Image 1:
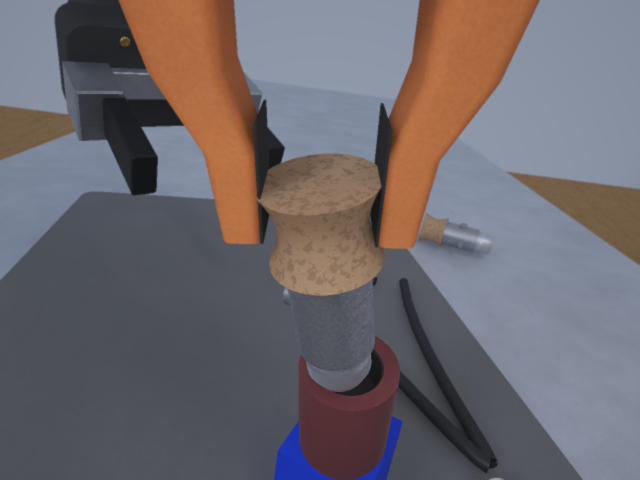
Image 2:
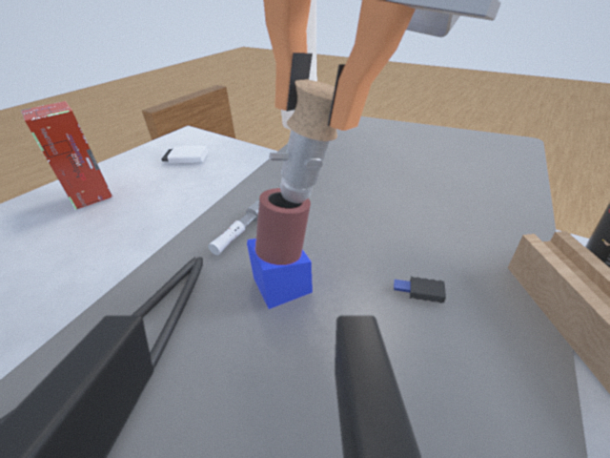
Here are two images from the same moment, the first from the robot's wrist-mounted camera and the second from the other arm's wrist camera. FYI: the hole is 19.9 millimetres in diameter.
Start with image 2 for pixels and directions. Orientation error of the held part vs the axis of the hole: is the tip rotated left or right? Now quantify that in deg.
6 degrees left
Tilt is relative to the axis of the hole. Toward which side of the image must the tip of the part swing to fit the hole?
Right
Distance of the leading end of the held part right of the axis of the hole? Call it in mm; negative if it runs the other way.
4.7
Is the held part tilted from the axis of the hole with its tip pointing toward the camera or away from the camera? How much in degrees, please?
4 degrees away
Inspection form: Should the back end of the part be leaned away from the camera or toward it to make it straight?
The back end should be leaned 4° away from the camera.
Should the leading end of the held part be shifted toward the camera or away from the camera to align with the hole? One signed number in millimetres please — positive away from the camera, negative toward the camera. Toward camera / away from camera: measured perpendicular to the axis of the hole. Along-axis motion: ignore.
-1.6
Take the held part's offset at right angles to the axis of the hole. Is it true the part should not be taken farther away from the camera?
Yes
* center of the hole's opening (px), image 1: [349, 365]
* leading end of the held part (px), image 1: [339, 370]
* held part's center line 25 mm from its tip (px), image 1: [332, 308]
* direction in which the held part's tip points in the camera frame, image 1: [0.10, 0.82, 0.57]
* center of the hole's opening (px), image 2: [285, 200]
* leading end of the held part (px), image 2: [293, 195]
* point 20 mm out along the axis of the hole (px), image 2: [289, 168]
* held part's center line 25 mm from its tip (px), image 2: [304, 158]
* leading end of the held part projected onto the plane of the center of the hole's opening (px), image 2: [293, 199]
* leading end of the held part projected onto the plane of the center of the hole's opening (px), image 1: [339, 376]
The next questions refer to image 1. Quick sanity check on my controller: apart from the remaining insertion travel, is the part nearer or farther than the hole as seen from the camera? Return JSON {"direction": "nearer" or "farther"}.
{"direction": "nearer"}
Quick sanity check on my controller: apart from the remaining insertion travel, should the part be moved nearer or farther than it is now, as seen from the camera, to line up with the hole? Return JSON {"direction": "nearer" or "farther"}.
{"direction": "farther"}
